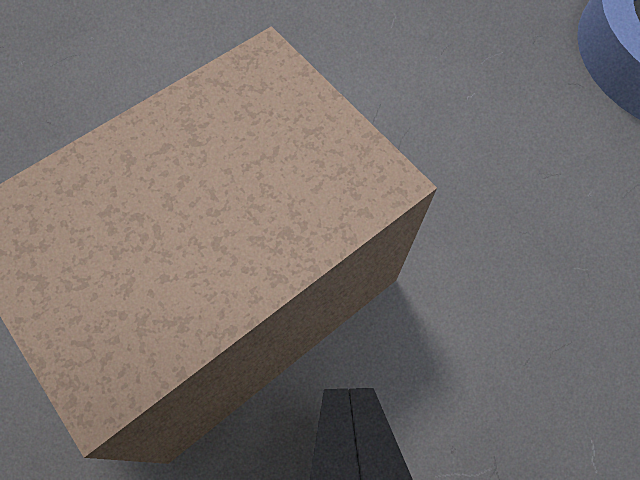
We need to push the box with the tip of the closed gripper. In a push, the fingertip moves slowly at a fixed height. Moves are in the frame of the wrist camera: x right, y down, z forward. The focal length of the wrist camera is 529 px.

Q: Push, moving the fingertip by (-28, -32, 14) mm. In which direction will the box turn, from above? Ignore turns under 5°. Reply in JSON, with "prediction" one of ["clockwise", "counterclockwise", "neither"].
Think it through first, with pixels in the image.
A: The push goes from (348, 403) to (246, 275).
In the image, it goes mostly up.
The center of mass is at (217, 255). Projected to the push's height, it's at (207, 231).
The push's line passes through the center of mass.
Pushing up, through the center of mass, slides it with almost no turn.
Answer: {"prediction": "neither"}

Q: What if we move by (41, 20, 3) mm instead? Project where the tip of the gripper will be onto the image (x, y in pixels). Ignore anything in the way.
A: (501, 475)

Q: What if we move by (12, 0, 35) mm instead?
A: (378, 370)

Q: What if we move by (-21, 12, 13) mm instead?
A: (270, 433)

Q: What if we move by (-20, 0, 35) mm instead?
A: (280, 370)
